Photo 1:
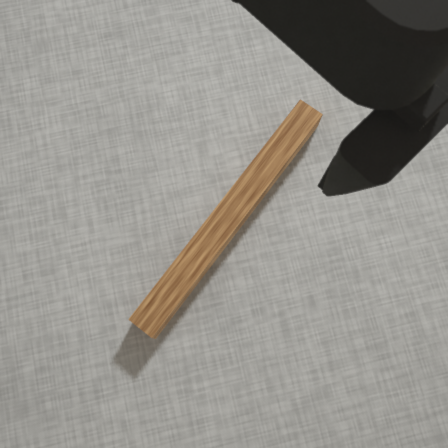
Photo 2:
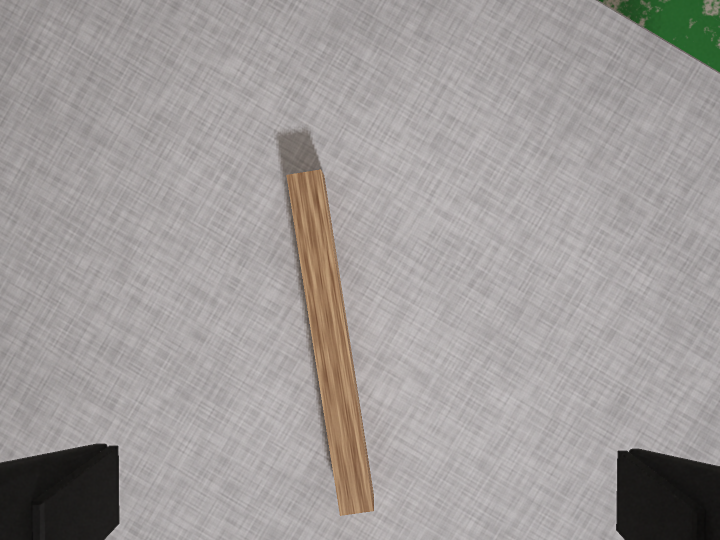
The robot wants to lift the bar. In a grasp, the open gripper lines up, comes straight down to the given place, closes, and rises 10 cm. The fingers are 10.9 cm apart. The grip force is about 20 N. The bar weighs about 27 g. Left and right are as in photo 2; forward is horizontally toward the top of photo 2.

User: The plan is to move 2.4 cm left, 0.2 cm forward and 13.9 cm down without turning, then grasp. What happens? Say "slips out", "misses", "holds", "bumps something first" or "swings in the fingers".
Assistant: holds

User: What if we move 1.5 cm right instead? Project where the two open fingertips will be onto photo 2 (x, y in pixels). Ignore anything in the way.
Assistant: (185, 484) and (683, 490)
